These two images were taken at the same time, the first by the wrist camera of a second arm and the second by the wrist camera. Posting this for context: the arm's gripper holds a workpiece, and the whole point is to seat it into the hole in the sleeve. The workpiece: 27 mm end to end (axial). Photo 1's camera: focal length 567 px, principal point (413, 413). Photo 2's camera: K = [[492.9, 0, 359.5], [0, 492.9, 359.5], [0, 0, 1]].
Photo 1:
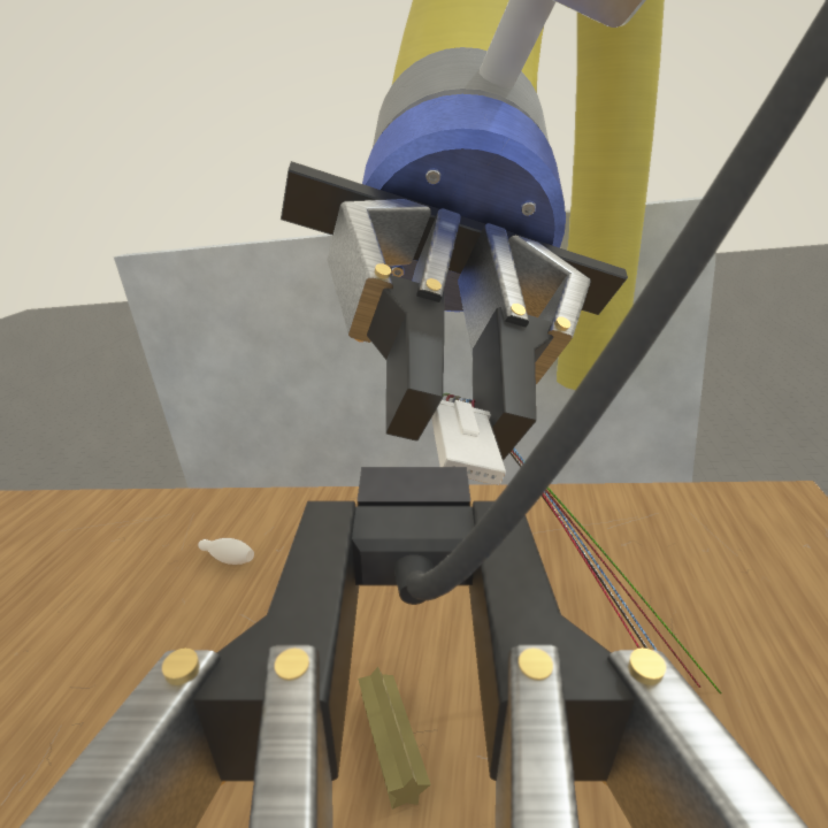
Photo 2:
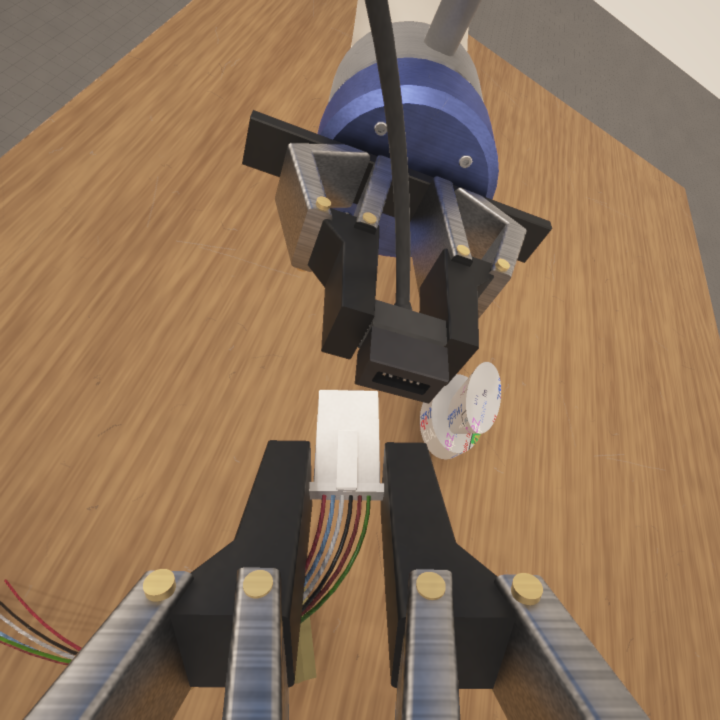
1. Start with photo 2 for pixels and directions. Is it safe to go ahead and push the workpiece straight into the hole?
Not yet. Tilt the workpiece's rear end 4 degrees to the left, pivoting on its leading end. Roll it 18 degrees clockwise, as seen from its rear end. Shift the workpiece 14 mm to the right and 3 mm further from the camera. Then push it straight in.
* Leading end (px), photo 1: (473, 472)
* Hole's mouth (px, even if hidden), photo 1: (414, 487)
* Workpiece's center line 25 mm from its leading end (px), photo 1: (459, 416)
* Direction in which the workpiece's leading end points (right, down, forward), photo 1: [0.07, 0.52, -0.85]
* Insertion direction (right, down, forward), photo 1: [0.00, 0.52, -0.85]
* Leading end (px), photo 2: (348, 394)
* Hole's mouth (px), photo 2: (401, 383)
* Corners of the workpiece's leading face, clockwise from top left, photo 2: (319, 389), (378, 390), (377, 400), (319, 398)
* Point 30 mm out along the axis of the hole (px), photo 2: (399, 487)
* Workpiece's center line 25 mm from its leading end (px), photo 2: (346, 486)
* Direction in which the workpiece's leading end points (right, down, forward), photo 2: [0.00, -0.79, 0.61]
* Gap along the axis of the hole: 7 mm
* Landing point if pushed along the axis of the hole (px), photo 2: (350, 372)
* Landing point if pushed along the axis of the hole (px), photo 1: (476, 492)
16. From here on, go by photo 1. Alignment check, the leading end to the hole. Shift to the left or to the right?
Left
